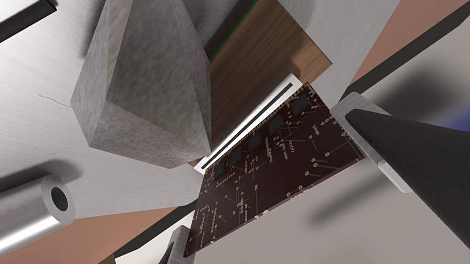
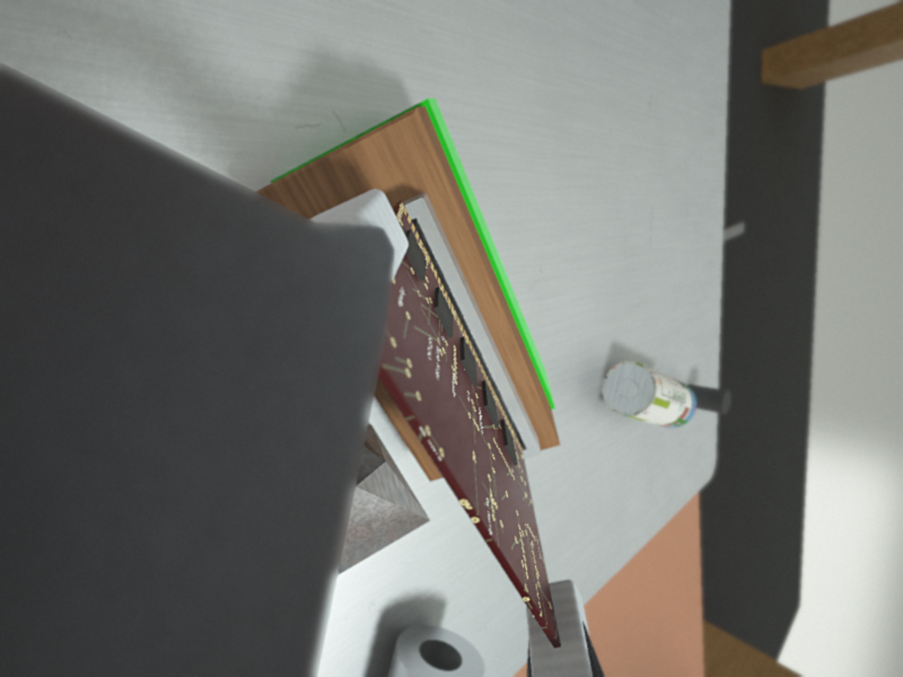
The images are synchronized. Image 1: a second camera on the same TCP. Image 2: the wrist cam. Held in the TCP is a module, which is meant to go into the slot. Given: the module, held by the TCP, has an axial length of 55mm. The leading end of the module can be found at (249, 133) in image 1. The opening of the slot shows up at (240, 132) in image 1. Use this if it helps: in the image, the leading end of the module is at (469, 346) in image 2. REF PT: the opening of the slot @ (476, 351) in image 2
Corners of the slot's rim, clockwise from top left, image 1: (201, 166), (288, 84), (290, 87), (204, 168)
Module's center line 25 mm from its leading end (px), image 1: (249, 162)
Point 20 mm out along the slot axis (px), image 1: (239, 150)
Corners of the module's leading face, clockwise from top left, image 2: (399, 211), (405, 208), (520, 444), (515, 445)
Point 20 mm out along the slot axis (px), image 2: (476, 393)
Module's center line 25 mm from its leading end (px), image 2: (474, 408)
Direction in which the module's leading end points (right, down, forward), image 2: [0.00, -0.52, 0.85]
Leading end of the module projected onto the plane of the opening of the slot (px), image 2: (469, 331)
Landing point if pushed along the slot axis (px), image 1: (248, 126)
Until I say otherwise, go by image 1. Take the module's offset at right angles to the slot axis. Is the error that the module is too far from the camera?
No
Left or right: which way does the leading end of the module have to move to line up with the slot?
Left
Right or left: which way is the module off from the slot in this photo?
It's off to the right.
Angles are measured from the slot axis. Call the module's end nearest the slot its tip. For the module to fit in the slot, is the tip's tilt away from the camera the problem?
No
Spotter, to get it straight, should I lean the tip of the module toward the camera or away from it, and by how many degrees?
Away from the camera, 3.3°
